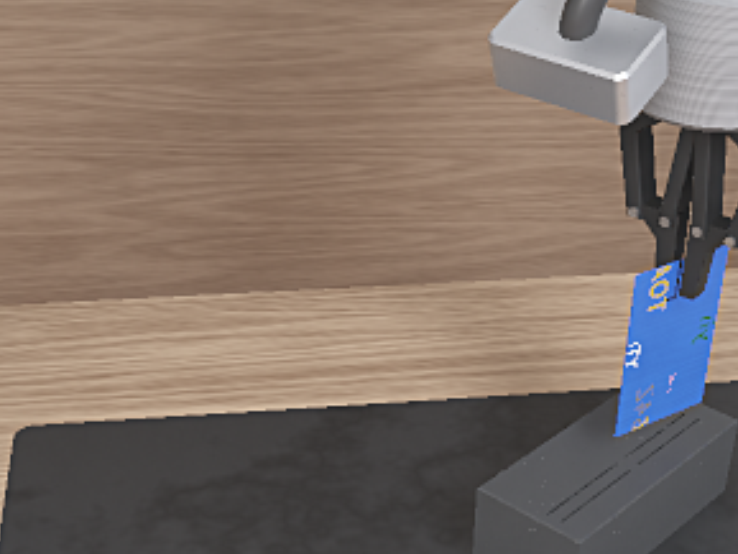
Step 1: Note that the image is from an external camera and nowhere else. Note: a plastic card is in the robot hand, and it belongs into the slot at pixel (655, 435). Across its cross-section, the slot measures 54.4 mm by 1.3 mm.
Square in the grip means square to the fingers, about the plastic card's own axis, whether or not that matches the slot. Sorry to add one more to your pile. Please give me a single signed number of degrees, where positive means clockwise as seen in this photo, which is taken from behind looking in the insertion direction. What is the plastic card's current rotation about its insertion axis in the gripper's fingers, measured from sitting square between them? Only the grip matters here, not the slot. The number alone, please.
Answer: 22
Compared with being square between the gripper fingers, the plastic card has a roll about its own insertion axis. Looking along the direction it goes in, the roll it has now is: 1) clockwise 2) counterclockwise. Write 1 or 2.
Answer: 1
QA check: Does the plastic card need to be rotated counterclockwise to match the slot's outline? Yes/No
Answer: Yes
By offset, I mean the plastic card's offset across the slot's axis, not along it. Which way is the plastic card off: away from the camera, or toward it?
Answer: toward
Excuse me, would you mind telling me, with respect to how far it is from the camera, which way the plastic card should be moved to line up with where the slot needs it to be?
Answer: Farther from the camera
